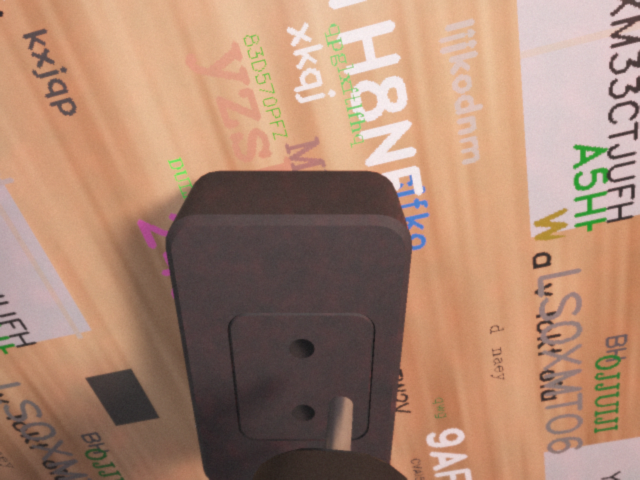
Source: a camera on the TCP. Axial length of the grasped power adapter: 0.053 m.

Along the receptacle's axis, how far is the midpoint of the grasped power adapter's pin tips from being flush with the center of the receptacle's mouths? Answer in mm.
15.0 mm
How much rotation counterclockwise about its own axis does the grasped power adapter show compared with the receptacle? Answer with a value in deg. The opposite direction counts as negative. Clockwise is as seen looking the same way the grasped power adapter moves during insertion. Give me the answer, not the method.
0
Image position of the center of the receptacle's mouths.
(302, 382)
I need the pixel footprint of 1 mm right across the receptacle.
4.6
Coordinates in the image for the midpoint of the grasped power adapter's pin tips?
(340, 438)
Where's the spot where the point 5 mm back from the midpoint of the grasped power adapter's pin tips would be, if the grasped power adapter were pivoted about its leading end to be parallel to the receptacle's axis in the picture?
(341, 460)
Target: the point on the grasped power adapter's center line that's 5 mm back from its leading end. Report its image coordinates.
(338, 460)
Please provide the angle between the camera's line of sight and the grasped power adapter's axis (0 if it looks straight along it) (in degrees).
51
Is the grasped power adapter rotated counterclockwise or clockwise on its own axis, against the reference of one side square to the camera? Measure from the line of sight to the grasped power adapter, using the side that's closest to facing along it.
counterclockwise
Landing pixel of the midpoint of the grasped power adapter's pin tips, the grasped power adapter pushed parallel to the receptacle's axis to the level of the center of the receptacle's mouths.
(337, 381)
